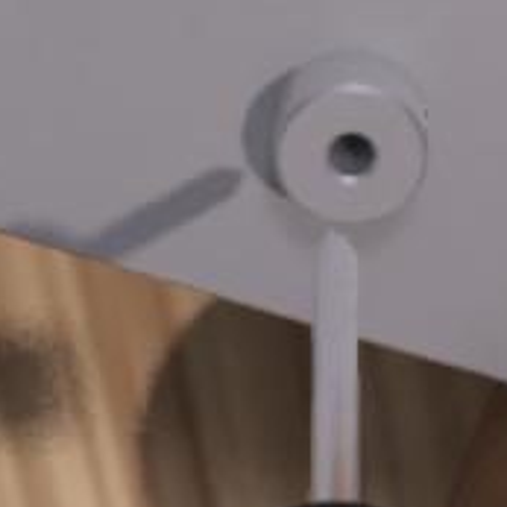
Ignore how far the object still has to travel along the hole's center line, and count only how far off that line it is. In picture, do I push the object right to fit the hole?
Yes
